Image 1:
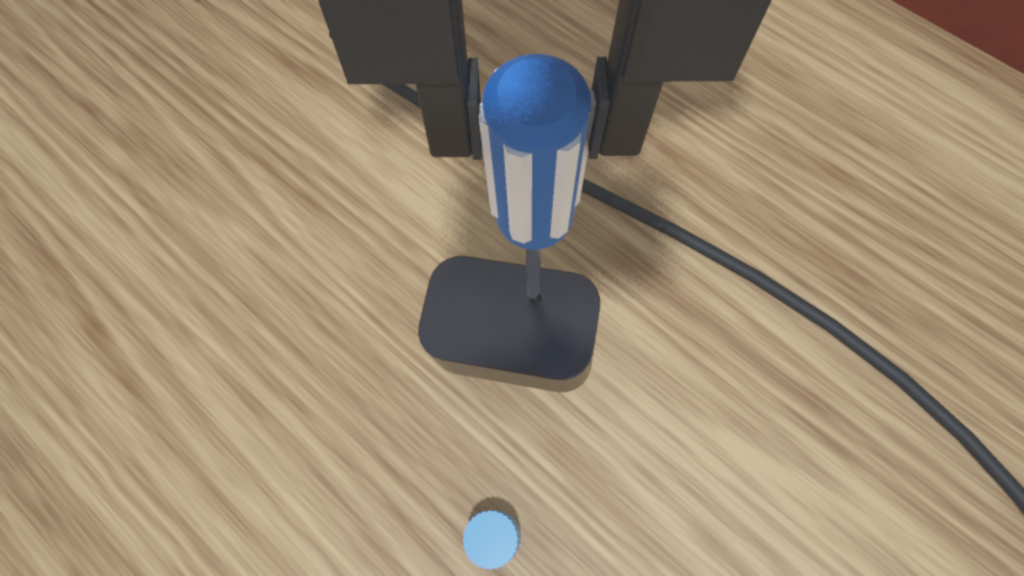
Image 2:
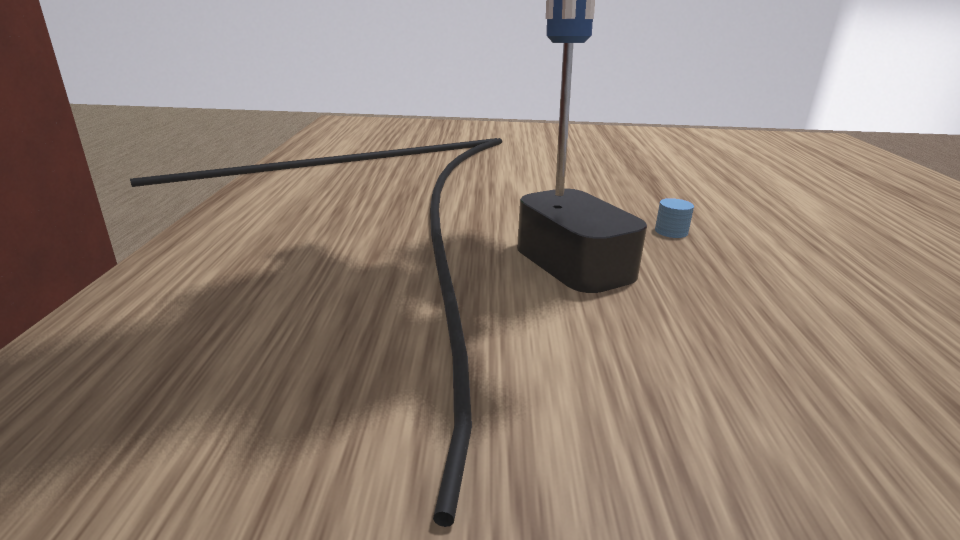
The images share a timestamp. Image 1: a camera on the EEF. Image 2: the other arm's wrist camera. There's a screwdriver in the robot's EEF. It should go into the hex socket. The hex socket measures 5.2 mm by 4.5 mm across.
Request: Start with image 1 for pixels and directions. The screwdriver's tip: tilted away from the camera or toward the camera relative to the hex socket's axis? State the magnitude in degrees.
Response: 1° away

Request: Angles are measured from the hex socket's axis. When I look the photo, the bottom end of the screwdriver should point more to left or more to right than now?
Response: right

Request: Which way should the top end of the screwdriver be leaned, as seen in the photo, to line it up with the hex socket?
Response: Left

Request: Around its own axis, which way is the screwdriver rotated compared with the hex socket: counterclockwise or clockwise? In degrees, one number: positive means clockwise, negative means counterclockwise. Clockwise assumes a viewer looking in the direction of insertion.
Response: -12
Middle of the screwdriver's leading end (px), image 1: x=532, y=293
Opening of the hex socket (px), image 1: x=535, y=298
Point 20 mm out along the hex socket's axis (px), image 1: x=532, y=282
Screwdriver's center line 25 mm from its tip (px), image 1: x=533, y=272
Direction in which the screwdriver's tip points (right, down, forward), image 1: [0.02, 0.30, 0.95]
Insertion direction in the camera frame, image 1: [0.09, 0.31, 0.95]
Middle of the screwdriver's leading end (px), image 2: x=559, y=195
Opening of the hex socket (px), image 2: x=557, y=206
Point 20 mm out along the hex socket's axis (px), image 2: x=561, y=169
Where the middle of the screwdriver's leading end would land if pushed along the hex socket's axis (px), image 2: x=558, y=207
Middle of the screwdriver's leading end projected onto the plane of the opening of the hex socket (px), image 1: x=533, y=298

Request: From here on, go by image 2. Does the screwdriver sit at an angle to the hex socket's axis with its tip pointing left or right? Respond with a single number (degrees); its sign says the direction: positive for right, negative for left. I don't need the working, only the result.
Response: +2

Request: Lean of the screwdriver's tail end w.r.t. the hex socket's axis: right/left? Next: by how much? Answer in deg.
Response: 2° left
